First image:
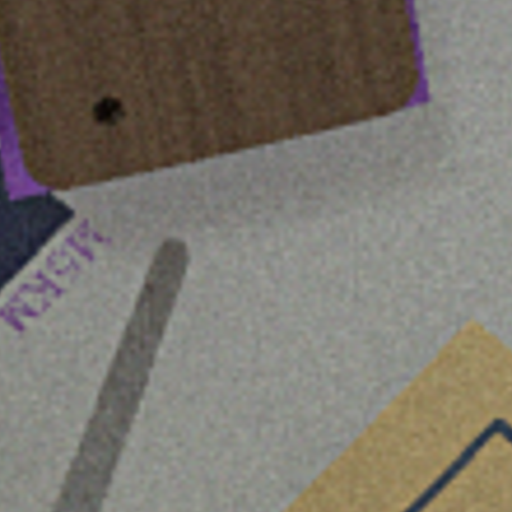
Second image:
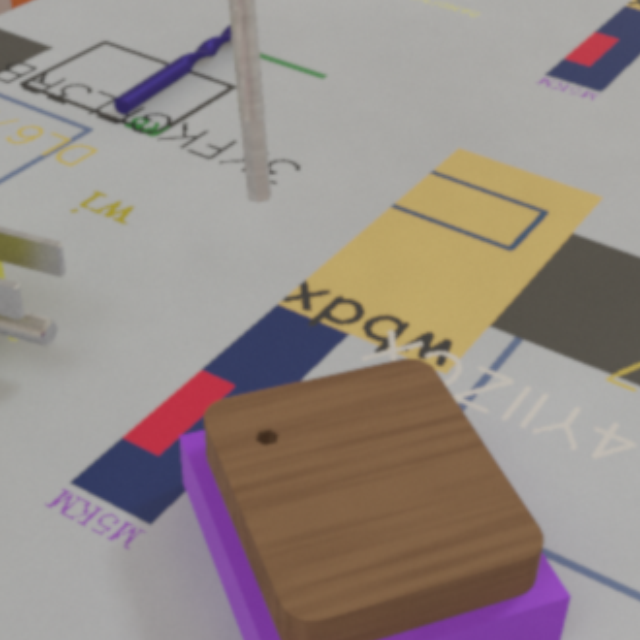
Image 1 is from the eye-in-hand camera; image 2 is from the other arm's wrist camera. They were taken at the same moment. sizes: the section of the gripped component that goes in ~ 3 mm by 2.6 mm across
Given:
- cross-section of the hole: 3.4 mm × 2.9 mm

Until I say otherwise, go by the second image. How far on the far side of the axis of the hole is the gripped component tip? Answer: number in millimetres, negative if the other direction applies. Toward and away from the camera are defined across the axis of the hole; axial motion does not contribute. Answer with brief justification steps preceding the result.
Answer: The second image: tip at (259, 198), hole at (267, 436)
The first image: tip at (173, 253), hole at (108, 111)
Let g be the gap along the axis, d the offset away from the second image's camera, and s the offset to the right in the second image
s ≈ -0.4 mm
In the second image it looks 29.0 mm out along the axis: 0.73 g + 0.69 d = 29.0
In the first image it looks 1.8 mm across the axis (right is positive): -0.92 d + 0.38 s = 1.8
Solving: g = 41.7 mm, d = -2.1 mm
Final answer: -2.1
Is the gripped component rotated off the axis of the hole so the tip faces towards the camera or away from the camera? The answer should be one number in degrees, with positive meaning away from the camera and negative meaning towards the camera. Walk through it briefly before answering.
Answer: If it were straight, the gripped component would be seen about 58° from end-on
It's seen about 72° from end-on
Its back end leans 72 - 58 = 14° away from the camera, so its tip points towards the camera
Final answer: -14
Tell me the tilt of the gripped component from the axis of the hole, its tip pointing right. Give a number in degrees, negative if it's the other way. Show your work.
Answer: Tip at (259, 198)
20 mm back along its center line: (244, 32)
If it were straight, that would be at (257, 45)
The difference has a component of 12.4 px left
At about 8.93 px/mm, that's 12.4 / 8.93 = 1.4 mm
Its back end leans asin(1.4 / 20) = 4° that way, so its tip points right
Final answer: +4
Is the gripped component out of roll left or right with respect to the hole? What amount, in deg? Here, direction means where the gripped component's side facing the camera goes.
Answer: Hard to tell from this view: somewhere between 25 degrees left and 7 degrees right. I'd look again from closer, or from another side.
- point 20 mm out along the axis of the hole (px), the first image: (126, 169)
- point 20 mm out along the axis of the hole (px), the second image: (265, 328)
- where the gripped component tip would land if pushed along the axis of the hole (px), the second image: (264, 446)
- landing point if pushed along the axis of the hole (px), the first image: (127, 116)
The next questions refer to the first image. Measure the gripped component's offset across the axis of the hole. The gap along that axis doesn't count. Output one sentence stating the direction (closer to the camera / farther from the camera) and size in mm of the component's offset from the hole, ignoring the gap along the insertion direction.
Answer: The component is 1.2 mm farther from the camera.
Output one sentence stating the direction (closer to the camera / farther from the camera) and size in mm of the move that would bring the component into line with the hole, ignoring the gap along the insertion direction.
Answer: Move it 1.2 mm closer to the camera.
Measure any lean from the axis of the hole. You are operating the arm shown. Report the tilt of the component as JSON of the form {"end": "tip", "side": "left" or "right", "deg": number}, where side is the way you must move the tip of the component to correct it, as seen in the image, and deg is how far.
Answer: {"end": "tip", "side": "left", "deg": 15}
